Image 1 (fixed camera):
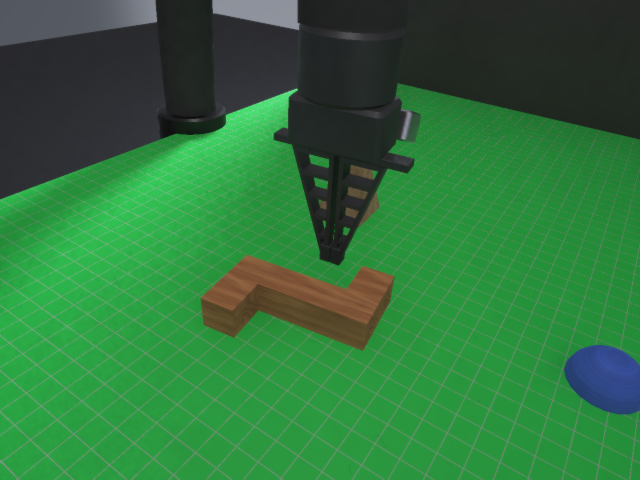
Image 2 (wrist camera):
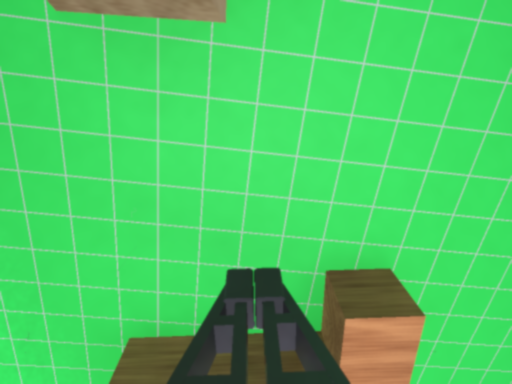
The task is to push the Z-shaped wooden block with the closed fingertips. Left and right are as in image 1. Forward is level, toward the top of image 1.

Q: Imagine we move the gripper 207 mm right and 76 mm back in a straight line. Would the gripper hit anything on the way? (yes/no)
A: no
